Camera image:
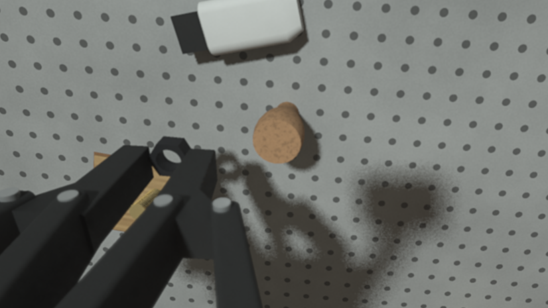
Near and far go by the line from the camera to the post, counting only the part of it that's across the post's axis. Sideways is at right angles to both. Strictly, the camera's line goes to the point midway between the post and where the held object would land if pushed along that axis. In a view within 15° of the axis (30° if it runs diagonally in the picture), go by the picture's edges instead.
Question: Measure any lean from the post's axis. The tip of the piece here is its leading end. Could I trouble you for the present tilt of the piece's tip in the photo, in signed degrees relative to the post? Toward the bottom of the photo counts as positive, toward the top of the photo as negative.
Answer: -9°
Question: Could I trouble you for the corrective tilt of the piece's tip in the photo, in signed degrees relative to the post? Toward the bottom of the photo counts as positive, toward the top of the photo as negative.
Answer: +9°
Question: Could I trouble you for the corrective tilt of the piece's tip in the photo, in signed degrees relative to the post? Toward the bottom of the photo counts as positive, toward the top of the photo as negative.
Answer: +9°
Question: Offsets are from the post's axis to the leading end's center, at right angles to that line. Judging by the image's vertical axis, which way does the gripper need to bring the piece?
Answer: Down
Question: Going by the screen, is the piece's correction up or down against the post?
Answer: The correction is down on the screen.
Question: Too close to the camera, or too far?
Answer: Too close.
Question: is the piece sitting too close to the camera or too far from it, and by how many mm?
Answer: too close to the camera, 43.8 mm
